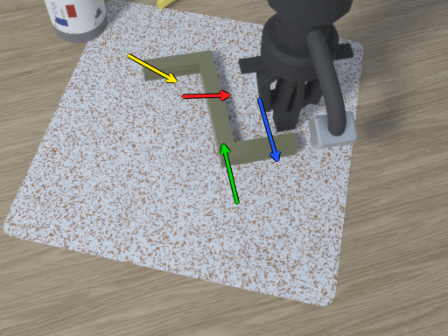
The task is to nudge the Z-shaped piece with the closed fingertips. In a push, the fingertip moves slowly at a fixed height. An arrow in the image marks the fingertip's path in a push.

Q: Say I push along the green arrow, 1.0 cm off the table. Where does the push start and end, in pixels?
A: From (237, 202) to (223, 145)

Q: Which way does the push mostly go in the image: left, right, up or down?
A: up

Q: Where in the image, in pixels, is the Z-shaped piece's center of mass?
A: (216, 105)

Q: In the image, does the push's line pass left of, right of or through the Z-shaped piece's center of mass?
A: Through it

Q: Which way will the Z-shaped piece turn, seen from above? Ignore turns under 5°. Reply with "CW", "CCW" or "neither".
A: neither
